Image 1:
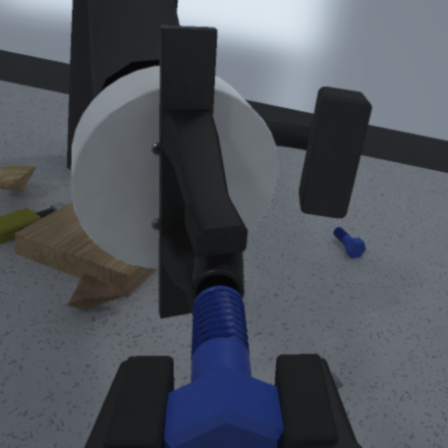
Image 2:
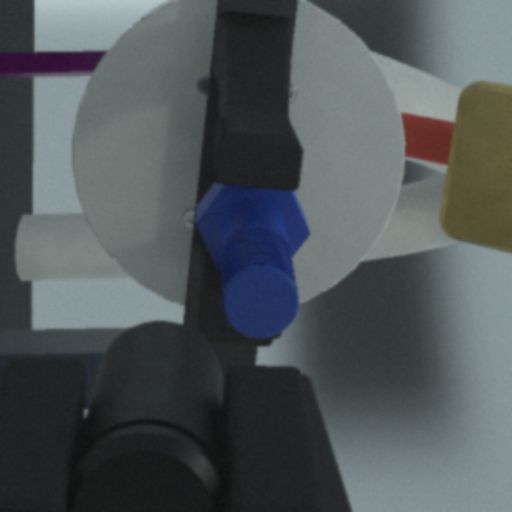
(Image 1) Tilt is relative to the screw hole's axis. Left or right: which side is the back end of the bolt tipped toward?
Right
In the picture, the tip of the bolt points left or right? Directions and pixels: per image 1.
left
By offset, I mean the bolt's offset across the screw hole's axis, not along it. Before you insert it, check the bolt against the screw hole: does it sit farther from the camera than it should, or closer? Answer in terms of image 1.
Closer
